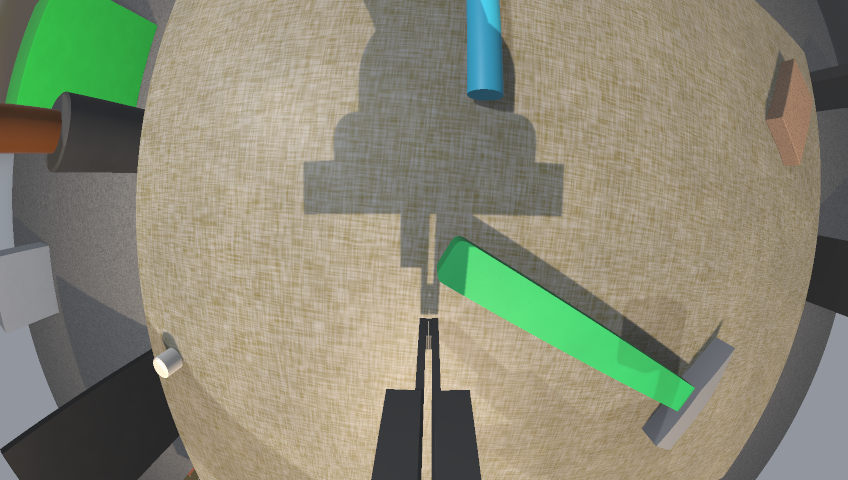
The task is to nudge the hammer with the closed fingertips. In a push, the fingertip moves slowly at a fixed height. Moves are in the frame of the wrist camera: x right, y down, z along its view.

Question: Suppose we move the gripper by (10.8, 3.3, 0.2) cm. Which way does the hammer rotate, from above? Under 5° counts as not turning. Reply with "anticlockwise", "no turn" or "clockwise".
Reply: no turn
